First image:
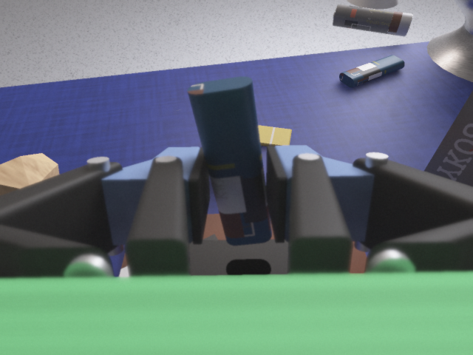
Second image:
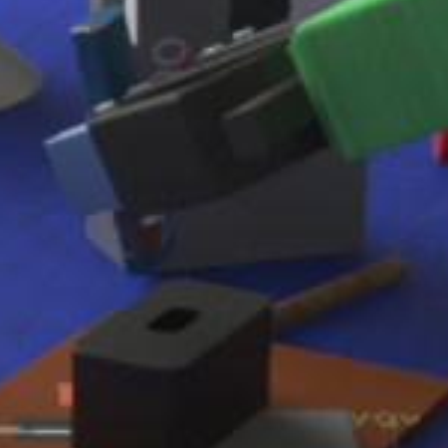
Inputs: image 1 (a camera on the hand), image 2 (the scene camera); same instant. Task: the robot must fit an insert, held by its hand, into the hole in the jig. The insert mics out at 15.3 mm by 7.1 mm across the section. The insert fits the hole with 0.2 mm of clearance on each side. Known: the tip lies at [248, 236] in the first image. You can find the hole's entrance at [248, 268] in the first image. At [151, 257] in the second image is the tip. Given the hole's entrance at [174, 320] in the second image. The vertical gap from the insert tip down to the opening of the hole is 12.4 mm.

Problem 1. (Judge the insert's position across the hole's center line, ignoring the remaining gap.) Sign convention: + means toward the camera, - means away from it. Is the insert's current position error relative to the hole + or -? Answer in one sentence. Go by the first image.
The error is -.
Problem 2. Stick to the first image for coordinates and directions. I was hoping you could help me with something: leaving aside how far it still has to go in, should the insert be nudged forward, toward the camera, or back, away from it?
forward
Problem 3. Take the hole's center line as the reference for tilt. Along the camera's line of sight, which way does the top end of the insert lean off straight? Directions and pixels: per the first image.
Away from the camera
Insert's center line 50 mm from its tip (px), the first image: [221, 92]
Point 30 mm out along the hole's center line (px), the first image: [250, 218]
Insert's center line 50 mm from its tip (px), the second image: [99, 28]
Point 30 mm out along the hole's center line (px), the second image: [177, 180]
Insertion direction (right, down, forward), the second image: [0.04, 0.96, 0.29]
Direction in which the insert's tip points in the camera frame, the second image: [0.27, 0.92, 0.28]
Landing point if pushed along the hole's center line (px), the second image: [150, 315]
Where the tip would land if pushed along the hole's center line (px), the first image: [248, 254]
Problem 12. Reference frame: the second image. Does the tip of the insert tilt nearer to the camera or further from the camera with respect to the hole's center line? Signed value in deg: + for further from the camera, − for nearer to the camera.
3
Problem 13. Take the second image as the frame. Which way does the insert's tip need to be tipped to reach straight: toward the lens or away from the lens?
Toward the lens, by 3°.
